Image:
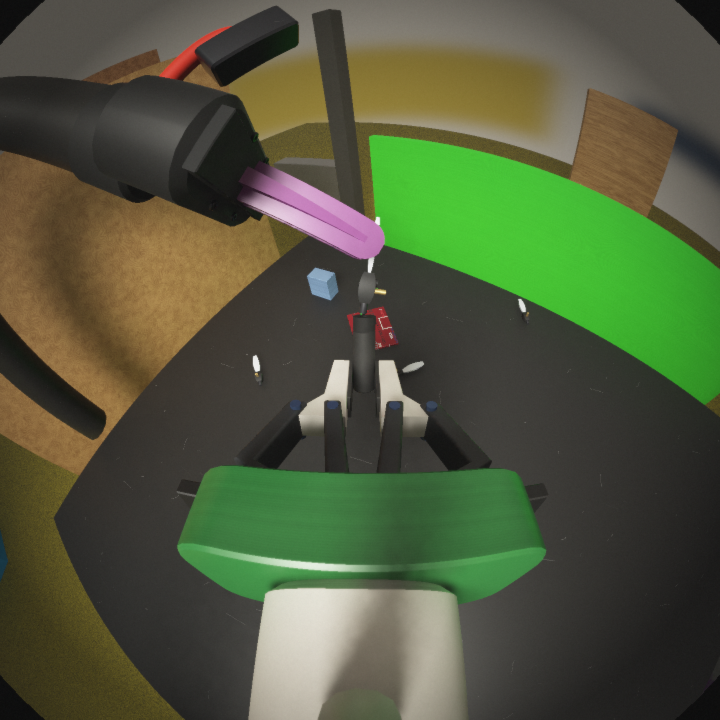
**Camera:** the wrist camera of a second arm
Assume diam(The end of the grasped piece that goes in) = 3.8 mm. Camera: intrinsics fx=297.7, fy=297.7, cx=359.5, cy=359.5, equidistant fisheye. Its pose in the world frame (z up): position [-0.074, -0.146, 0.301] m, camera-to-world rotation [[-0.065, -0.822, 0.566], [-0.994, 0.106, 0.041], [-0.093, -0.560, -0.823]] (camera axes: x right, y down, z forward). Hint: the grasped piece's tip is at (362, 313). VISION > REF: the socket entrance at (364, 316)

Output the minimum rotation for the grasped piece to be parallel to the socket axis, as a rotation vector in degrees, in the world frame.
[-7, -1, 5]
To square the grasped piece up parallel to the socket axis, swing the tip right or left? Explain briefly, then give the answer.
Tip at (362, 313)
30 mm back along its center line: (372, 252)
If it were straight, that would be at (363, 252)
The difference has a component of 9.3 px right
At about 2.1 px/mm, that's 9.3 / 2.1 = 4.4 mm
Its rear end leans asin(4.4 / 30) = 8° that way, so its tip points left
=> Right
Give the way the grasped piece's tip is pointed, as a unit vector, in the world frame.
[-0.60, 0.26, -0.76]
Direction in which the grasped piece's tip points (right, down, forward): [-0.15, 0.94, 0.29]
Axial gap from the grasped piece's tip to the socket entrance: 0.4 mm
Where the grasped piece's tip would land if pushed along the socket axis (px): (362, 314)
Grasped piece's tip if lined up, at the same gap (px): (364, 315)
